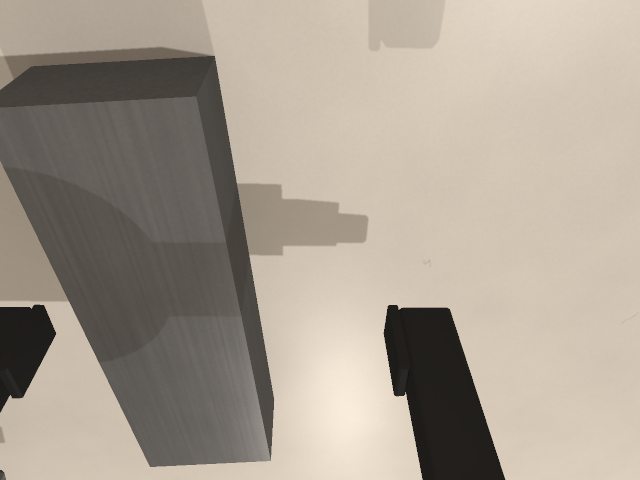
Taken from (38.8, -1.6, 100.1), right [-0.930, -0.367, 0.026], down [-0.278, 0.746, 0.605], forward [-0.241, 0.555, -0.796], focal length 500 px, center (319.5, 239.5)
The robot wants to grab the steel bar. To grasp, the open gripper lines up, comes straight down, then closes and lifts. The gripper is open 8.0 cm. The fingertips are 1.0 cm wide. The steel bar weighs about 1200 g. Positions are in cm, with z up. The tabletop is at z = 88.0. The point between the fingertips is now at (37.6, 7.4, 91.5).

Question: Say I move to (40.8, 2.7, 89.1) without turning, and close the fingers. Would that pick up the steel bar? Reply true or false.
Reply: false
